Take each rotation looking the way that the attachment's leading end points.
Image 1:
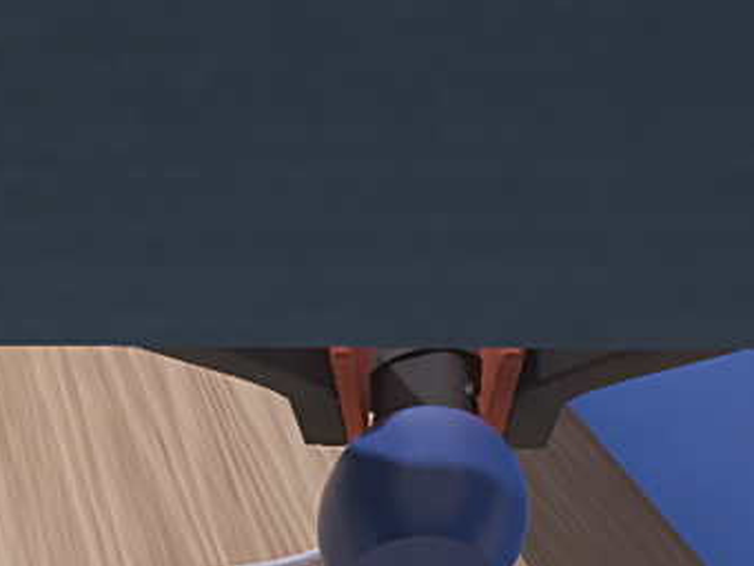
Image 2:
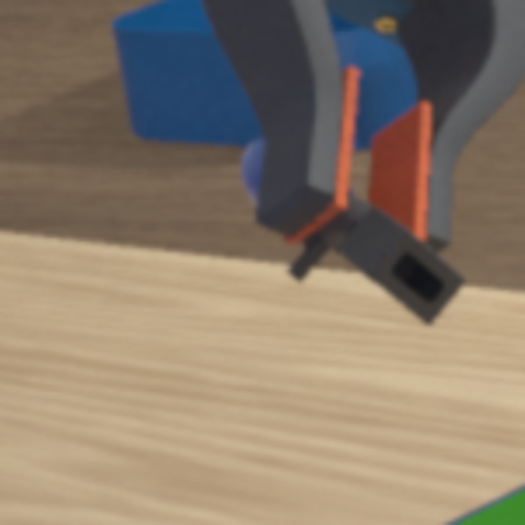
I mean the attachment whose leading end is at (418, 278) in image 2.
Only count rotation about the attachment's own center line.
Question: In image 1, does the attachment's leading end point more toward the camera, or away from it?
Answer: Away
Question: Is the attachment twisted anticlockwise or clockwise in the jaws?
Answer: Anticlockwise
